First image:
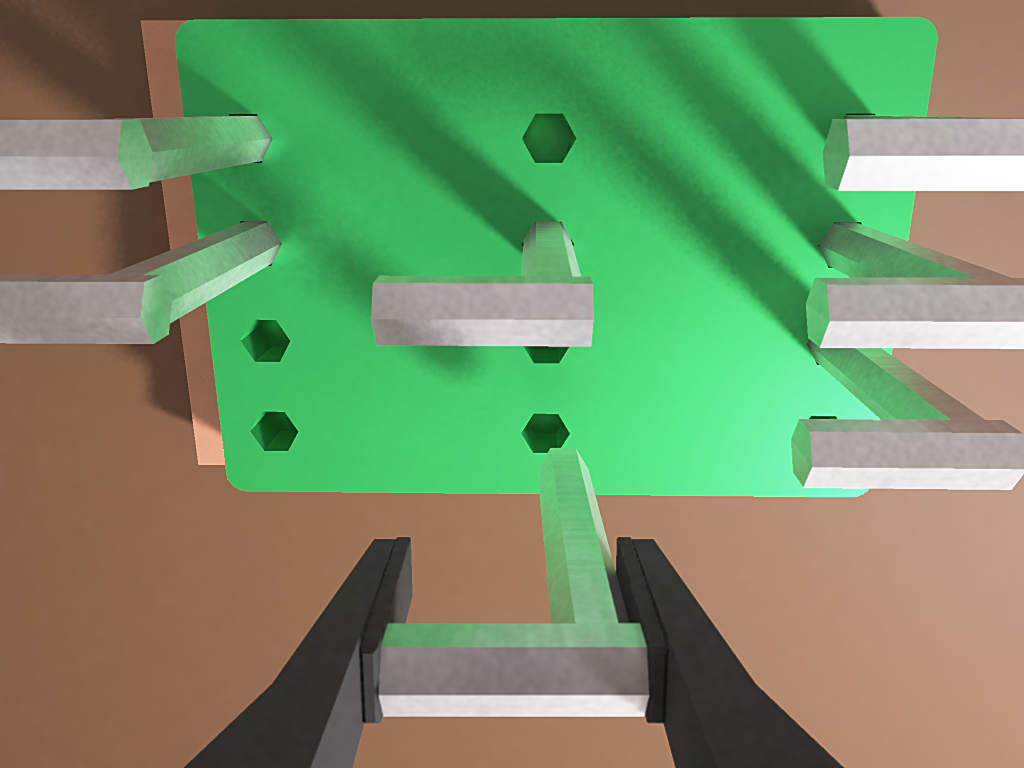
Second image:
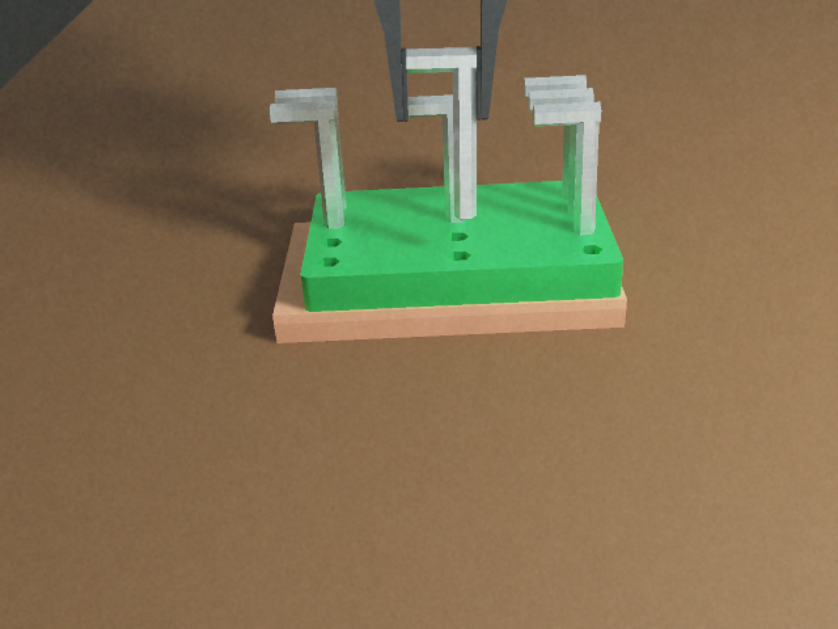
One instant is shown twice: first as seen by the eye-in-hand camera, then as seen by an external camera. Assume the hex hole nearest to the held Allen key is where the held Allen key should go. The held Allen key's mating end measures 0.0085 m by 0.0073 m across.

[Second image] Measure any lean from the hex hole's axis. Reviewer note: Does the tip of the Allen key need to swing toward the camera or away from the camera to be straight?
The tip needs to swing 5° away from the camera.
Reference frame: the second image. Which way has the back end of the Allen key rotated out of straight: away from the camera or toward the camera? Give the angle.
Away from the camera, 5°
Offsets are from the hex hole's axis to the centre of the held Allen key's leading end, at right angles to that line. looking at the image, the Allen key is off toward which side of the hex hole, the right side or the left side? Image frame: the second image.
the right side
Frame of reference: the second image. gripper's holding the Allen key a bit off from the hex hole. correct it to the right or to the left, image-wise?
to the left
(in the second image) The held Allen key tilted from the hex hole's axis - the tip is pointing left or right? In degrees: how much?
Left, 1°
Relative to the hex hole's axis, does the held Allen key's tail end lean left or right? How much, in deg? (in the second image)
Right, 1°
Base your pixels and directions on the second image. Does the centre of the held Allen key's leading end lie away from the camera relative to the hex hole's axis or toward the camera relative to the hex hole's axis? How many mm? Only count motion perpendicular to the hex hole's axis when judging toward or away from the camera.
0 mm
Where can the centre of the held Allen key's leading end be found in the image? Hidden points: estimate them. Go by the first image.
[562, 468]
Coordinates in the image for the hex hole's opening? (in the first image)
[545, 433]
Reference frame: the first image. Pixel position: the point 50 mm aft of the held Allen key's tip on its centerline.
[589, 621]
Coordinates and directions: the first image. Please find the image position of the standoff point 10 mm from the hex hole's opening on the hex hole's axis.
[546, 455]
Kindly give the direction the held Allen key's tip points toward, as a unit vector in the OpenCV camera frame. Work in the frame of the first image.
[0.00, -0.21, 0.98]
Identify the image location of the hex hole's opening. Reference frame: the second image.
[459, 255]
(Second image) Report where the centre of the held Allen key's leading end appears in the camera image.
[465, 217]
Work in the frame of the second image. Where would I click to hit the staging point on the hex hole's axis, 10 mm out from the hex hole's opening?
[458, 232]
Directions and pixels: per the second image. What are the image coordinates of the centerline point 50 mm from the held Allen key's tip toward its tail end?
[464, 84]
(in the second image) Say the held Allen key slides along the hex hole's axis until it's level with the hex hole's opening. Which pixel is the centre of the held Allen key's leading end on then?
[466, 255]
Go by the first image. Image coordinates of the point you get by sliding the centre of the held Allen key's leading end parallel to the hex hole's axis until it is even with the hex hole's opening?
[559, 431]
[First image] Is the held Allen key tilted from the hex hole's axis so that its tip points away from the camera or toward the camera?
Away
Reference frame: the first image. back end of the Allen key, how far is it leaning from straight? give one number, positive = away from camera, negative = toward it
-5°
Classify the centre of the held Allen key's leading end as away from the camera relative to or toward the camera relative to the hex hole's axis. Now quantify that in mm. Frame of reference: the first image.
0 mm
